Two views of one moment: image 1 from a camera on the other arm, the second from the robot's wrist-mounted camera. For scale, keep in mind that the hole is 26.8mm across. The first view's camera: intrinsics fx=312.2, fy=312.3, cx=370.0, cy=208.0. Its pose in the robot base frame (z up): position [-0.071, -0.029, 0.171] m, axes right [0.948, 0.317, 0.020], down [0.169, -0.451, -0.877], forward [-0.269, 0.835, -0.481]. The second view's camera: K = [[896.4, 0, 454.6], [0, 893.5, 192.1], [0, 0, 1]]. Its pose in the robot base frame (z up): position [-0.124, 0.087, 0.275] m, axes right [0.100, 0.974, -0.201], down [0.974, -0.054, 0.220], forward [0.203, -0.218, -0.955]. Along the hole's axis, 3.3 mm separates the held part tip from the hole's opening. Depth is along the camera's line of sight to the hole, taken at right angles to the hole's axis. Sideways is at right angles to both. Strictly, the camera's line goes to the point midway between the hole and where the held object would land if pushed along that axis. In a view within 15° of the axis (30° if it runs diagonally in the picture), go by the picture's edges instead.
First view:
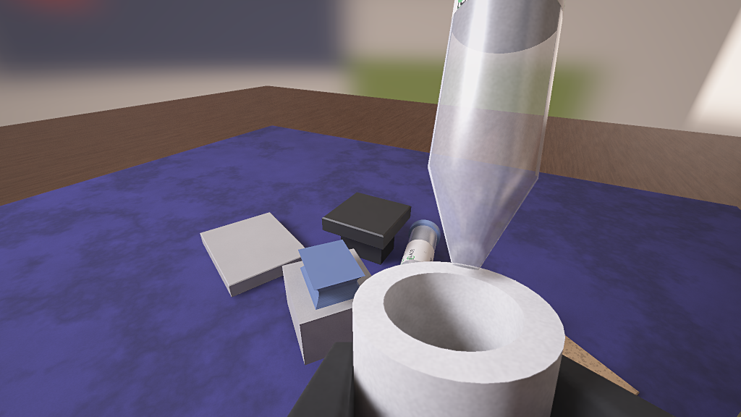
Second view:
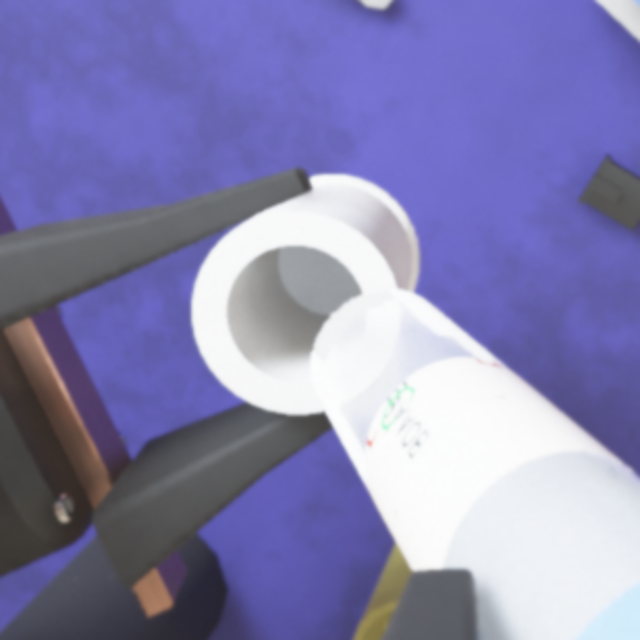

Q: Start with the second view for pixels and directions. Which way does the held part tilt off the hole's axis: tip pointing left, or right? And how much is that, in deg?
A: left, 18.0°
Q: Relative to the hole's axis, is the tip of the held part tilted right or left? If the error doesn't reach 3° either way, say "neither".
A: left
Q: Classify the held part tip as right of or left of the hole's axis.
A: right
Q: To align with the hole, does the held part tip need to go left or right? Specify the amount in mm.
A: left, 10 mm
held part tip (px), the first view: x=465, y=266
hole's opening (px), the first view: x=450, y=304
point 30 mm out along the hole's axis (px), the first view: x=462, y=151
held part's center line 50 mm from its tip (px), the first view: x=499, y=52
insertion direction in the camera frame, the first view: [0.00, 0.96, 0.27]
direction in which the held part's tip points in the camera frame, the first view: [-0.17, 0.99, -0.03]
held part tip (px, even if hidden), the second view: x=353, y=324
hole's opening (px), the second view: x=296, y=313
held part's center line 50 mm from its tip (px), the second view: x=440, y=428
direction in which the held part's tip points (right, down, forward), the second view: [-0.34, -0.14, 0.93]
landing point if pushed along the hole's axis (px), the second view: x=355, y=319
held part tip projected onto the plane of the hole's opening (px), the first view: x=464, y=279
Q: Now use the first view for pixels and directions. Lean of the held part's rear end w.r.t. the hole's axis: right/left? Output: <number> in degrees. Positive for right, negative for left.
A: 4.1
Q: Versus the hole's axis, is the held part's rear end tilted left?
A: no
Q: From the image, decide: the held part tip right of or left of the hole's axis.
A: right
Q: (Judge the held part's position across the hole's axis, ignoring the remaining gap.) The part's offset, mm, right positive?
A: 2 mm
